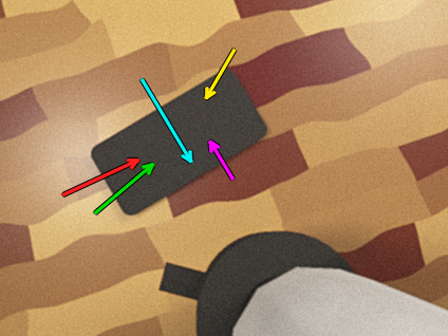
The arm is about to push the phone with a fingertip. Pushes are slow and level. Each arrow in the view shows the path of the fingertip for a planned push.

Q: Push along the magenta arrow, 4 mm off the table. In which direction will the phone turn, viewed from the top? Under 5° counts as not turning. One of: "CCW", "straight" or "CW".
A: CCW
